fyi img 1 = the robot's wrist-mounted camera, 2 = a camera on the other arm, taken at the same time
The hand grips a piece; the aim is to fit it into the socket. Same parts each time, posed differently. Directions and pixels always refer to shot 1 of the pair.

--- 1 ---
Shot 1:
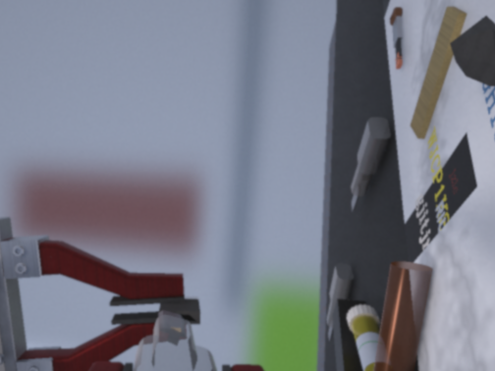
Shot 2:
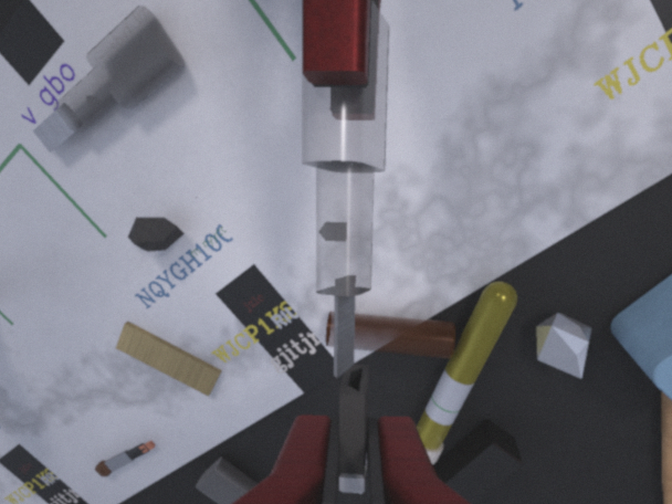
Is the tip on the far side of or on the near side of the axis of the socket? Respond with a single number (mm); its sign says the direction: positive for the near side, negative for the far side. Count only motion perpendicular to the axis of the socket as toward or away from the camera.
+2.5
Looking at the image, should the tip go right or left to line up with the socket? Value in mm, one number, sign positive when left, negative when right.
-3.5
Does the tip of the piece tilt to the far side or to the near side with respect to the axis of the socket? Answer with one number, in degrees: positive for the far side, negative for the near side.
-0.4
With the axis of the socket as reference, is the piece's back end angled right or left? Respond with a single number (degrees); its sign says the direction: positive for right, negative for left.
+2.8
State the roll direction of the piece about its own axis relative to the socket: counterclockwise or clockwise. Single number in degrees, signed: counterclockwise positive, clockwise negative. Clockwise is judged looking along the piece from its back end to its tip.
-15.2
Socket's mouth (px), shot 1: (179, 317)
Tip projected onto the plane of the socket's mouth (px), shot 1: (171, 311)
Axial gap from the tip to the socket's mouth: 3.2 mm

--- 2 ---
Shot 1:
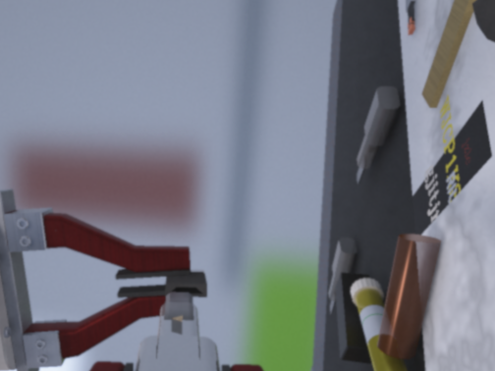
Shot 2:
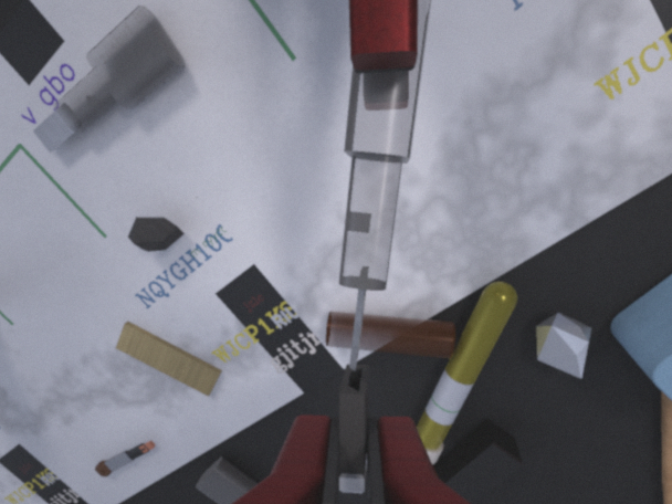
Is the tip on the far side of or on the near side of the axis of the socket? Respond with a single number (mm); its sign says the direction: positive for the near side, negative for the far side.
+0.2
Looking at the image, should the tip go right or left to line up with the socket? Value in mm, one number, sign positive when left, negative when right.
-2.9
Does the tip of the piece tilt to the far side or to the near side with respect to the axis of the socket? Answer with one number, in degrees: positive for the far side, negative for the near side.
-6.0
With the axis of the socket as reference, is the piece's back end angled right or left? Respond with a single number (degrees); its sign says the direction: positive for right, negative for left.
-0.4
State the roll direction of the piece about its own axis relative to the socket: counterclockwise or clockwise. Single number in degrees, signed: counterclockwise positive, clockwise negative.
0.0
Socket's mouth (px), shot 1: (186, 290)
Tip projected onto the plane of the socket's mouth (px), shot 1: (179, 290)
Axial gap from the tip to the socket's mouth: 5.2 mm
